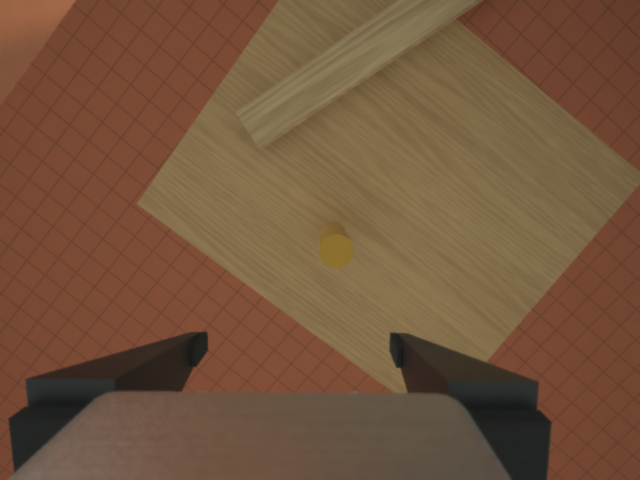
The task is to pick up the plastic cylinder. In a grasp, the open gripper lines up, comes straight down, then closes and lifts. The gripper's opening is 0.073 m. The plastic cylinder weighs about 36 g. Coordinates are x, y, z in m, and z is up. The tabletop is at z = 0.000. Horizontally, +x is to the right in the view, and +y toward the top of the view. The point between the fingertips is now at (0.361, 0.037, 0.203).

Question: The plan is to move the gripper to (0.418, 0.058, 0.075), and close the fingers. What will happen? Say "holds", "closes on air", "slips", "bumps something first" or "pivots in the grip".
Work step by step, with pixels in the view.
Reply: Open fingertips: (339, 245) and (441, 245)
Their height above the table: 0.075 m
Way in: a finger hits the plastic cylinder at (337, 257).
Answer: bumps something first

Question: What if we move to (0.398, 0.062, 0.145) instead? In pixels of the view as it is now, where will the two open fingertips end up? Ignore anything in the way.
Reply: (306, 256) and (442, 256)

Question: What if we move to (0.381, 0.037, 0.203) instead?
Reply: (259, 341) and (440, 341)

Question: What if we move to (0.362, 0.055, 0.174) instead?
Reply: (226, 281) and (382, 282)

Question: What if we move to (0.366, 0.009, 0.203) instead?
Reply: (223, 406) and (401, 407)
